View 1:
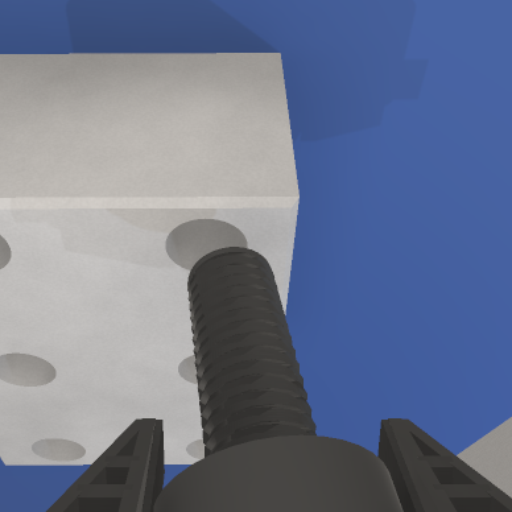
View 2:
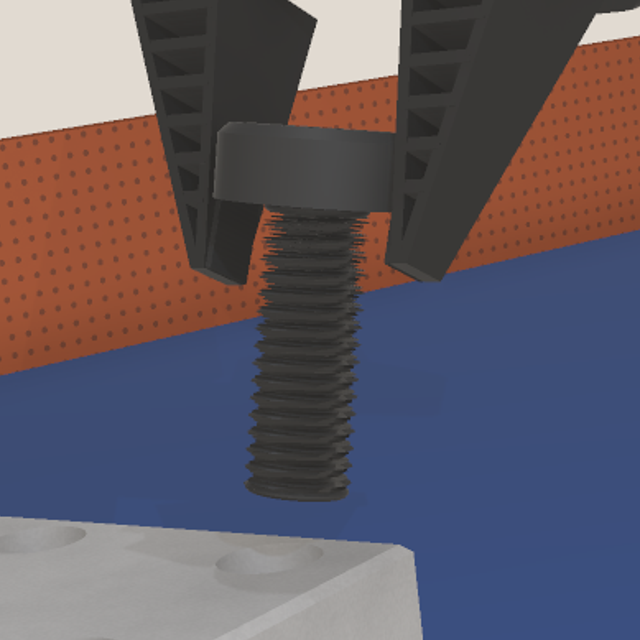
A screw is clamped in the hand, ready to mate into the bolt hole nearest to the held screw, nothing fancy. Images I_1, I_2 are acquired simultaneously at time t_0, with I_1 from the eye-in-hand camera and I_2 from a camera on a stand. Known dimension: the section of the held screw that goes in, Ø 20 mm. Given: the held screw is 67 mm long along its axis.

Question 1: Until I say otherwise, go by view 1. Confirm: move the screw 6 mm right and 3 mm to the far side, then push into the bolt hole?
No. That move goes the wrong way. Swing the screw's rear end 7 degrees left and 9 degrees to the far side, pivoting on its leading end. Move the screw 6 mm left and 3 mm to the far side. Then slide it straight in.
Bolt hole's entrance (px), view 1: (206, 247)
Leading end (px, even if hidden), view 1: (229, 277)
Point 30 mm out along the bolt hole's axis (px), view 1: (204, 355)
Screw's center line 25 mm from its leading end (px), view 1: (246, 365)
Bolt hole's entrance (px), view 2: (269, 558)
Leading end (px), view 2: (296, 492)
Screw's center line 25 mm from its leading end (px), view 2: (306, 358)
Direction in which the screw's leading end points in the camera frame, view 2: [-0.07, 0.99, 0.12]
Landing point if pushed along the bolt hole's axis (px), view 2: (303, 555)
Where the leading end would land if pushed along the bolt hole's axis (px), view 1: (229, 238)

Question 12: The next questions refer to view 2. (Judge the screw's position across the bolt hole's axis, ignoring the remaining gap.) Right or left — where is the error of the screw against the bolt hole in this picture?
Right
